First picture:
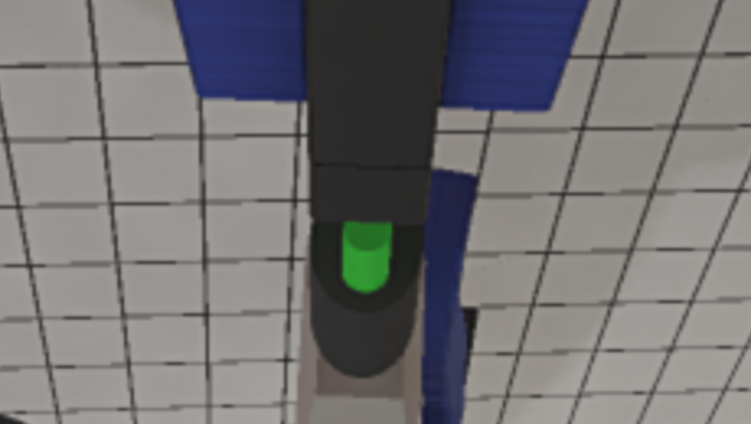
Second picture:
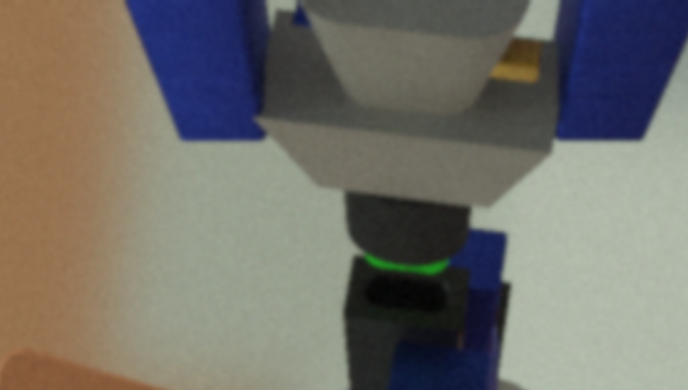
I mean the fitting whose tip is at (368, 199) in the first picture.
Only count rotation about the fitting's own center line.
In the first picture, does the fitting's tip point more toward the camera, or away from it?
toward
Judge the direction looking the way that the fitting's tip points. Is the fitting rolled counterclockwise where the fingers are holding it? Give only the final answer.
no
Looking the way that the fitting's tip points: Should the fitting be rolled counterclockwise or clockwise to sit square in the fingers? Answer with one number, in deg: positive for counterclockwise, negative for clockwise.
8
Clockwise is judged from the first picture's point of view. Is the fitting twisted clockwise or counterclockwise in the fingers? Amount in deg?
counterclockwise, 8°
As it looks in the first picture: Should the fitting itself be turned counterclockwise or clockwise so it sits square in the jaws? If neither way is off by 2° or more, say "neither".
clockwise
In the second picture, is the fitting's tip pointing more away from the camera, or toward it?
away
